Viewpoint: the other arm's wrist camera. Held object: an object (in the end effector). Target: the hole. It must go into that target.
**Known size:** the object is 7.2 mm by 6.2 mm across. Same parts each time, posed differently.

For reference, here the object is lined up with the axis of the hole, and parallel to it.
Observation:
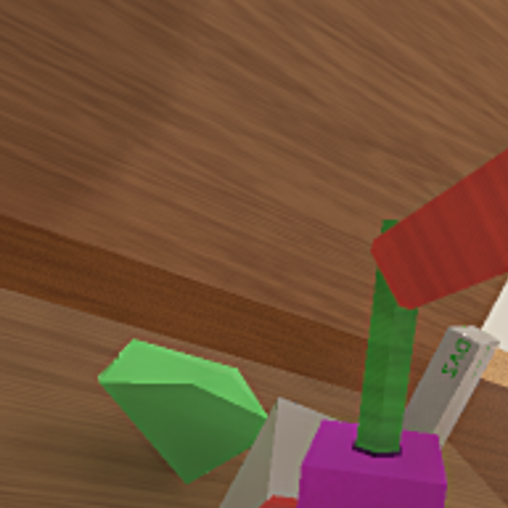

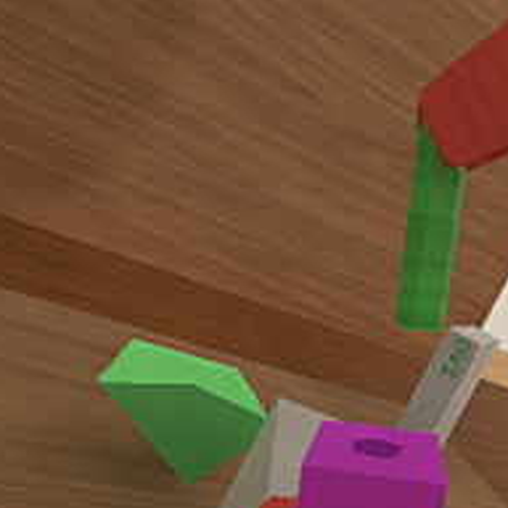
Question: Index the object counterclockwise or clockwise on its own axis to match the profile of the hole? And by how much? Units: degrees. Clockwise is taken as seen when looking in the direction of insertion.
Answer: 16 degrees counterclockwise

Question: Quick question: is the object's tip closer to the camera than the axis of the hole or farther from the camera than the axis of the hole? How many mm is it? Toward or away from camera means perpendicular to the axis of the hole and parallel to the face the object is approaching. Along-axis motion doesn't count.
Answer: 0.0 mm

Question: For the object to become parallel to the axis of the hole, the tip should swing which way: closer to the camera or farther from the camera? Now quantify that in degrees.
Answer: 0 degrees

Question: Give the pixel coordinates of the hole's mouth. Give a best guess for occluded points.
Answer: (377, 448)

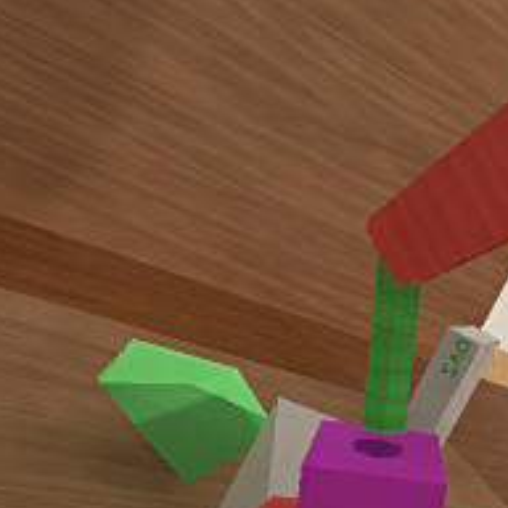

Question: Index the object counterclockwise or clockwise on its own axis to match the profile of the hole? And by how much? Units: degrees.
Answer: 1 degree clockwise

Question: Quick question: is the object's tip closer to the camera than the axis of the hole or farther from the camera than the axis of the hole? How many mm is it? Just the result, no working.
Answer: 1.1 mm farther

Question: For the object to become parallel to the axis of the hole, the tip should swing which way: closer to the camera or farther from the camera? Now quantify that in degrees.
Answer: 4 degrees farther

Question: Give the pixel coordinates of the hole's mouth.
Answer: (377, 448)

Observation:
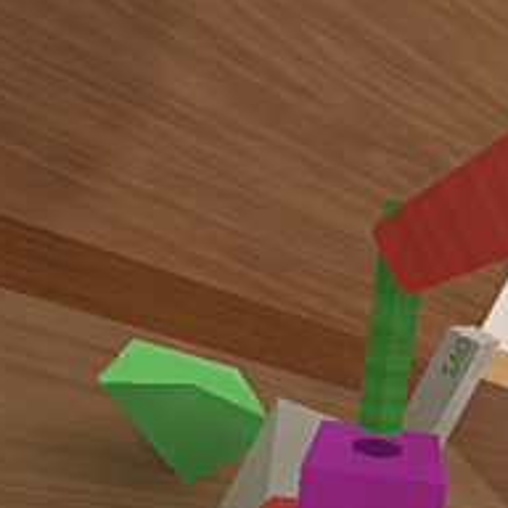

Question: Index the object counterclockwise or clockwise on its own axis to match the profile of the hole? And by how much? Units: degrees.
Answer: 0 degrees

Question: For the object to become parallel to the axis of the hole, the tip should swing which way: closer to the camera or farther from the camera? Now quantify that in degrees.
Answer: 0 degrees

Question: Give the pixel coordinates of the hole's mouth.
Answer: (377, 448)

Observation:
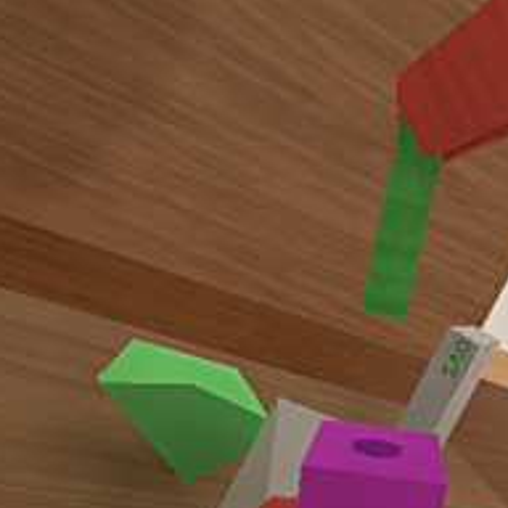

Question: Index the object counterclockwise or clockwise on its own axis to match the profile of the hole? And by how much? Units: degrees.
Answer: 0 degrees

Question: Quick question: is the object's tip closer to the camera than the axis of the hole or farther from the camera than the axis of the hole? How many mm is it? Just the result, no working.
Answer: 0.2 mm farther

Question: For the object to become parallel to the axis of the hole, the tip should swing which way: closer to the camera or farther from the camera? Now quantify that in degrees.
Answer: 1 degree farther

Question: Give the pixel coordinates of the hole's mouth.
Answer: (377, 448)

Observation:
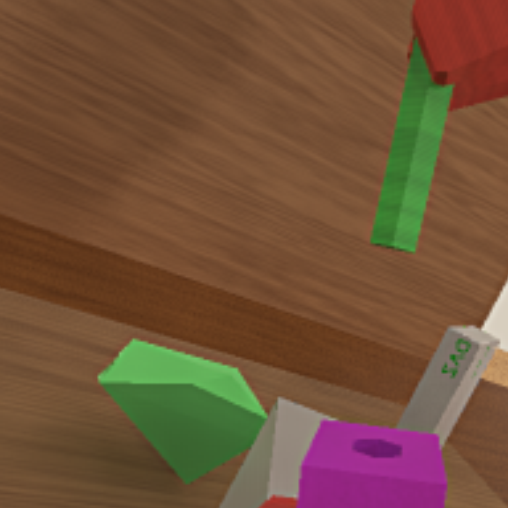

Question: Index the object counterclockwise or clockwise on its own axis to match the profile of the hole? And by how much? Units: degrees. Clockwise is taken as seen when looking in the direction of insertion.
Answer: 1 degree clockwise

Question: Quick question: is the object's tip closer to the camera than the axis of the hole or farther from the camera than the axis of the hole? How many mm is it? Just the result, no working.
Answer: 1.2 mm farther

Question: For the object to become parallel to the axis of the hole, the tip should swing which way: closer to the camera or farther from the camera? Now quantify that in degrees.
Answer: 4 degrees farther

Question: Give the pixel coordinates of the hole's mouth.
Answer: (377, 448)

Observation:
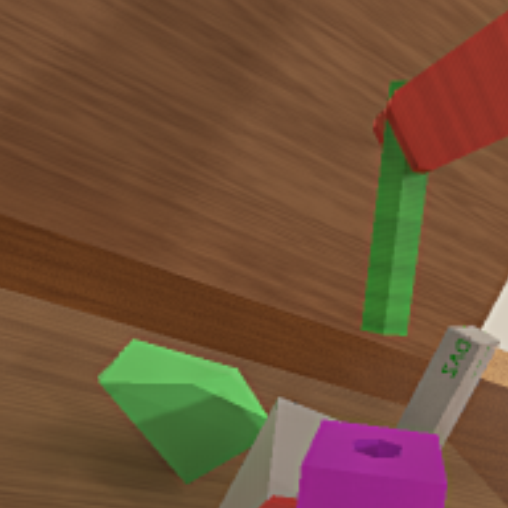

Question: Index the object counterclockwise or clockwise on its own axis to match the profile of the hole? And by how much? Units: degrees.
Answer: 1 degree clockwise

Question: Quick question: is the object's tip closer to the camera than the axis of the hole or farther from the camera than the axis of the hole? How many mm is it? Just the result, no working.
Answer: 0.7 mm closer

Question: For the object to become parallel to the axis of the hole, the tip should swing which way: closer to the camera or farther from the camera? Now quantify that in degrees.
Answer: 0 degrees

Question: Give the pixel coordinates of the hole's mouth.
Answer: (377, 448)
